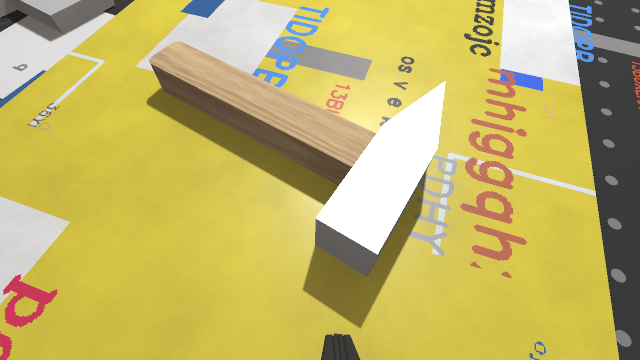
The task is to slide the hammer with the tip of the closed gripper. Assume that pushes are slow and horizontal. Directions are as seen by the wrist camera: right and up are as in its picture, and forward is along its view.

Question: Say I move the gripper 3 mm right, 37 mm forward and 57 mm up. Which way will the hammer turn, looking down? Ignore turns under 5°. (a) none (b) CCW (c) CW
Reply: c
